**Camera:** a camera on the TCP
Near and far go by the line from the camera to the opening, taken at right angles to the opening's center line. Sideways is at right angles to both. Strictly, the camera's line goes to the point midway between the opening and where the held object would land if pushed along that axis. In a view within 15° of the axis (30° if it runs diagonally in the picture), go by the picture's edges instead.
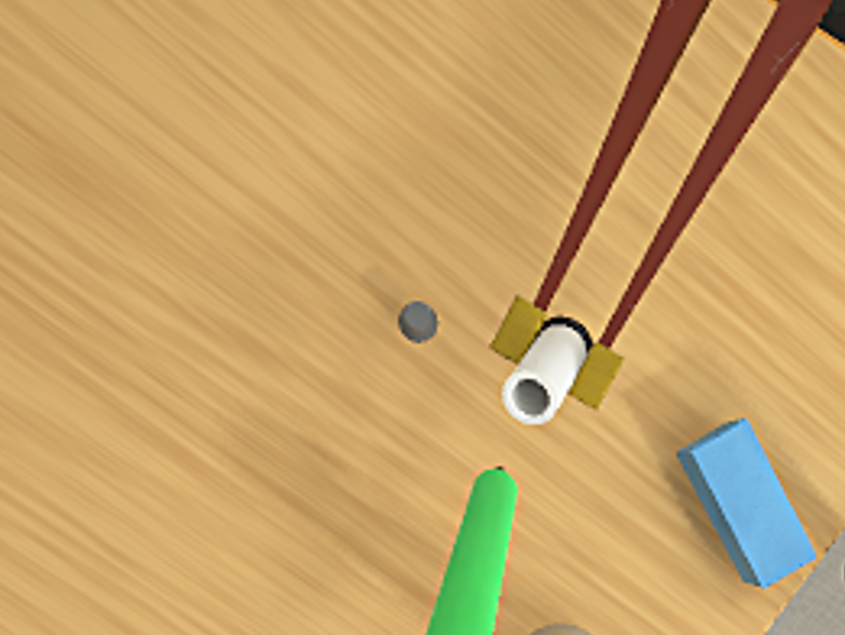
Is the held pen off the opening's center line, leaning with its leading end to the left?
Yes
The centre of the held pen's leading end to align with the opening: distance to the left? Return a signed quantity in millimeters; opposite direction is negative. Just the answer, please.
3.4
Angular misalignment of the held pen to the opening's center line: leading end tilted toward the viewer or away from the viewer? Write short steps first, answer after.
If it were straight, the held pen would be seen about 36° from end-on
It's seen about 16° from end-on
Its back end leans 36 - 16 = 20° toward the viewer, so its leading end points away from the viewer
=> Away
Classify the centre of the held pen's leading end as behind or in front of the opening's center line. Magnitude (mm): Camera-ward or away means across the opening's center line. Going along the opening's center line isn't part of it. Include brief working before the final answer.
Leading end at x=500, y=467, opening at x=529, y=398
Gap along the axis ≈ 36.4 mm
Pushed straight in, it lands at x=545, y=398
Its miss has a component of 9.3 px toward the viewer
Scale that way ≈ 3.35 px/mm
Offset = 9.3 / 3.35 = 2.8 mm
=> 2.8 mm in front
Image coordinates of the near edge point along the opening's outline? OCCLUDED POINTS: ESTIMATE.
x=539, y=384
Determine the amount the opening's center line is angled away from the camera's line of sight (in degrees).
32
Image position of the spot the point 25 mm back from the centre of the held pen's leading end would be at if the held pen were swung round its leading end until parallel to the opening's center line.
x=464, y=524
